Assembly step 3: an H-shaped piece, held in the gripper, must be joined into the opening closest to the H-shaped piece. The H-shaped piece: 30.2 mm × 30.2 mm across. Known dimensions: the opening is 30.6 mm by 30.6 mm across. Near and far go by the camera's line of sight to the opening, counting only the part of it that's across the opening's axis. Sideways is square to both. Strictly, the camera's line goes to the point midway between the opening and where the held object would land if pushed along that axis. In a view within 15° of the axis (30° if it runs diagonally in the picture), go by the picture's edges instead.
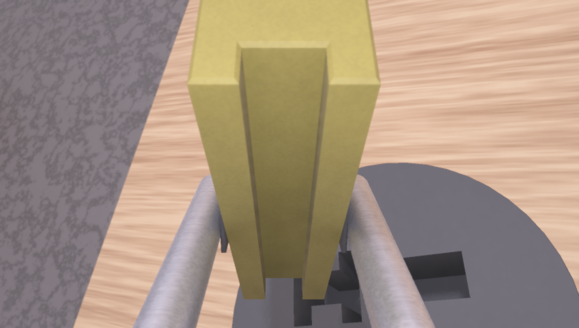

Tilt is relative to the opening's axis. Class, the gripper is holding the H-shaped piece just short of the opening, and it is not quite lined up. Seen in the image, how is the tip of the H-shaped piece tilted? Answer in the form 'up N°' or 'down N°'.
down 17°

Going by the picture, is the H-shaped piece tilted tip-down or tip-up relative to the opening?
tip-down

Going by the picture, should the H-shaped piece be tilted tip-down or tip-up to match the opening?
tip-up

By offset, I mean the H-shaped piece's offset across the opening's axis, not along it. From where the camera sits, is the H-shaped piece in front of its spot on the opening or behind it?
behind

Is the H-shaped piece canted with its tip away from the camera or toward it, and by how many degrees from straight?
Tip away from the camera, 19°

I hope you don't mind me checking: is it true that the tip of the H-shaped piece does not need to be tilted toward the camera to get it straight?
No
